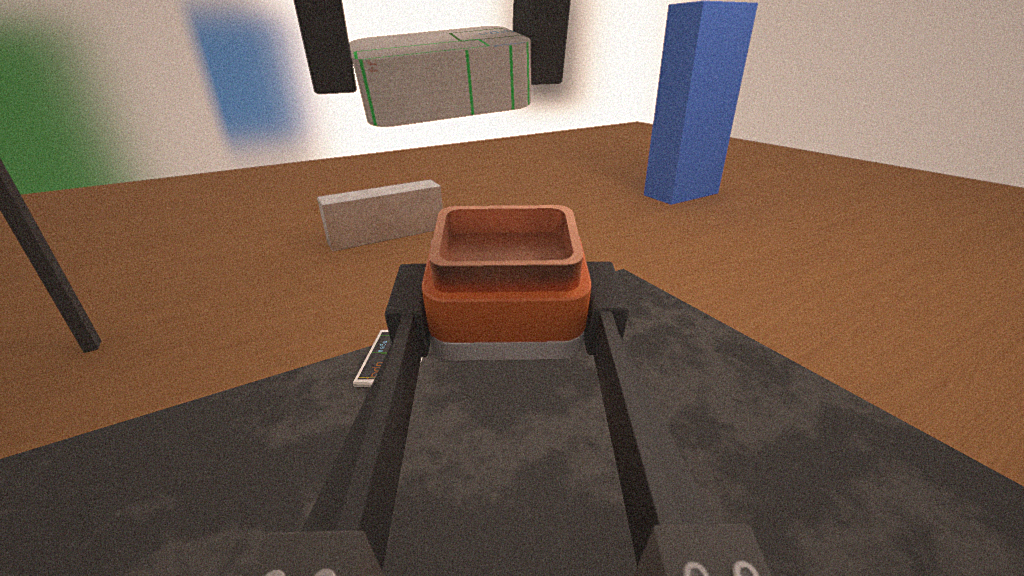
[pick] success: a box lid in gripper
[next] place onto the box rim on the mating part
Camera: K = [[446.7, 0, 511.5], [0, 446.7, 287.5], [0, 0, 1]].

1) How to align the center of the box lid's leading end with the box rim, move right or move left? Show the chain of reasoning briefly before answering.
Leading end at x=444, y=101, box rim at x=506, y=232
Gap along the axis ≈ 29.0 mm
Pushed straight on, it lands at x=452, y=188
Its miss has a component of 50.5 px left
Scale that way ≈ 3.13 px/mm
Offset = 50.5 / 3.13 = 16.1 mm
Final answer: right
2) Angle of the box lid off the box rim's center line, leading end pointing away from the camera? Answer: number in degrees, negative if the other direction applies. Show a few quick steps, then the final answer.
Leading end at x=444, y=101
10 mm back along its center line: x=439, y=64
If it were straight, that would be at x=440, y=65
The difference has a component of 0.3 px away from the camera
At about 0.88 px/mm, that's 0.3 / 0.88 = 0.3 mm
Its rear end leans asin(0.3 / 10) = 2° that way, so its leading end points towards the camera
Final answer: -2
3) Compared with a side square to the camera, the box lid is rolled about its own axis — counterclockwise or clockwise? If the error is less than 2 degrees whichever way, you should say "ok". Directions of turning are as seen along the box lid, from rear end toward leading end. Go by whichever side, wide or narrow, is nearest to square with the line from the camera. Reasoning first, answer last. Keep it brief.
Across its leading end, its midline runs from x=365, y=111 to x=517, y=91
Square to the camera, that would run from x=365, y=108 to x=520, y=94
So it's rolled about 9° counterclockwise
Final answer: counterclockwise
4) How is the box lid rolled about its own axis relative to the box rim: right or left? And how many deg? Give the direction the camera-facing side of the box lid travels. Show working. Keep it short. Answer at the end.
Across its leading end, its midline runs from x=365, y=111 to x=517, y=91
Matched to the box rim, that would run from x=367, y=104 to x=521, y=97
So it's rolled about 17° right
Final answer: right, 17 degrees
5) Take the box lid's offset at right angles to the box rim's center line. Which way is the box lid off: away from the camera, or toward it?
away
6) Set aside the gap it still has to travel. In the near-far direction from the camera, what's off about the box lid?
It's too far from the camera.
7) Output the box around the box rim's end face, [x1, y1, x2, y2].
[427, 204, 585, 265]
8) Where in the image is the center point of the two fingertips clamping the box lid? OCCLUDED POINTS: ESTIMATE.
x=441, y=79
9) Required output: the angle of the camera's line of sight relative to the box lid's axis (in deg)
75 degrees
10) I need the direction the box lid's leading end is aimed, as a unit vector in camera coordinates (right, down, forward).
[0.04, 0.79, 0.61]
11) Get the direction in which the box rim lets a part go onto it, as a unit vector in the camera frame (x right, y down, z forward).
[0.00, 0.77, 0.64]
